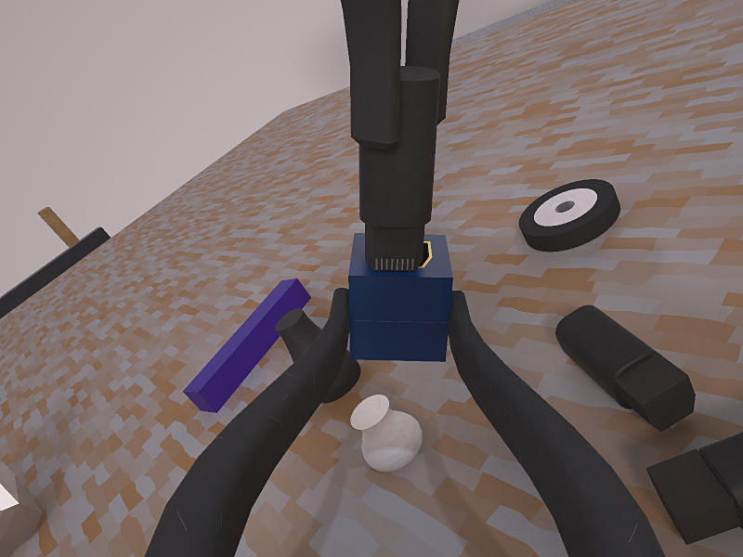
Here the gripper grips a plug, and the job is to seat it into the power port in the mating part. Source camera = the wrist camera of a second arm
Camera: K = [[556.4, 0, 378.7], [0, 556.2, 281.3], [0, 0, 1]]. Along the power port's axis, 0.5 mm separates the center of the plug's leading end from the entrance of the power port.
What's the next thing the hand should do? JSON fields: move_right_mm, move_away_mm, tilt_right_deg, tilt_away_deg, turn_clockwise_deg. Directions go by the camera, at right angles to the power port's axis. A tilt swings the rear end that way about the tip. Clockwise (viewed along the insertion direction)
{"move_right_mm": 1.9, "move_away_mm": 4.2, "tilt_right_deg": 0, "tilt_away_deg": 0, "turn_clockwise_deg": 2}
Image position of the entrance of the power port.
(400, 253)
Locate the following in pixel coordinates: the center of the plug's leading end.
(393, 258)
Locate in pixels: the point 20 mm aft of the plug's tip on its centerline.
(395, 194)
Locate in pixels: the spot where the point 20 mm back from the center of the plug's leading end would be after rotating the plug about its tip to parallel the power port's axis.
(395, 194)
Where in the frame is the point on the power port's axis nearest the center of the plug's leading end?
(400, 252)
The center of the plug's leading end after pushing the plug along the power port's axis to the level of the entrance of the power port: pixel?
(393, 260)
